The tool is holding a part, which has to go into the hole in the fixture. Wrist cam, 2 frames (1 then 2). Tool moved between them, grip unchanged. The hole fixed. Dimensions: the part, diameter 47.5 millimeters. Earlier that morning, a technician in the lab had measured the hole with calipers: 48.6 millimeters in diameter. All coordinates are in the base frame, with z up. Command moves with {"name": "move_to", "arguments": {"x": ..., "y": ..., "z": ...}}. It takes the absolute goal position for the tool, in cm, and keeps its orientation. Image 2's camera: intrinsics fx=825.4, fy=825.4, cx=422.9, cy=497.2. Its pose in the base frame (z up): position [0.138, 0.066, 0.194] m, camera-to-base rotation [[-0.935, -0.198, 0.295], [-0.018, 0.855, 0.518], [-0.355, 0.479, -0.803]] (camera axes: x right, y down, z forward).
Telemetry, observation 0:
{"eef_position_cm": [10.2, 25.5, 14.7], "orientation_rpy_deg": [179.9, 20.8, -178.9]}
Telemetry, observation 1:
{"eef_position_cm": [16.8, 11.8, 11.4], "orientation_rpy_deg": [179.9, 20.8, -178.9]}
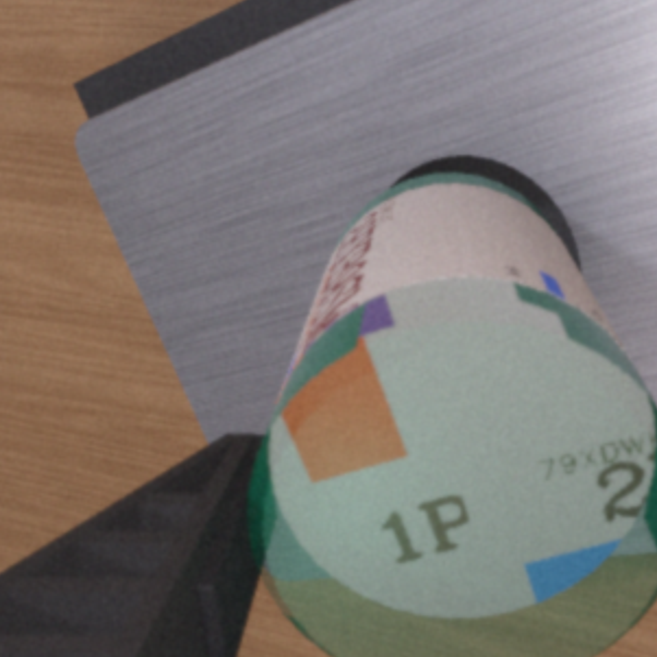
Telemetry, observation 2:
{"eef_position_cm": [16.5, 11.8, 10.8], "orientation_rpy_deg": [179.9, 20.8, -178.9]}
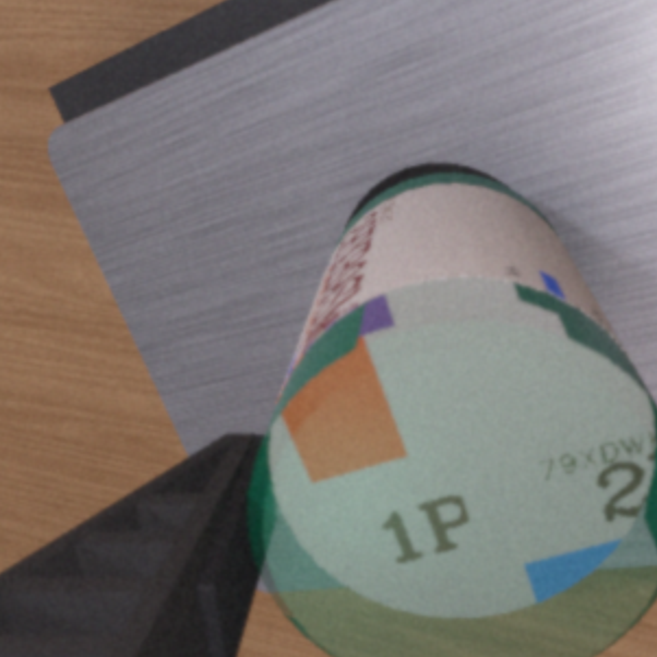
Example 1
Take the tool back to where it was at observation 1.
{"name": "move_to", "arguments": {"x": 16.8, "y": 11.8, "z": 11.4}}
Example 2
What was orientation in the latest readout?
[179.9, 20.8, -178.9]
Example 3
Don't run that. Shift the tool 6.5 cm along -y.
{"name": "move_to", "arguments": {"x": 16.5, "y": 5.3, "z": 10.8}}
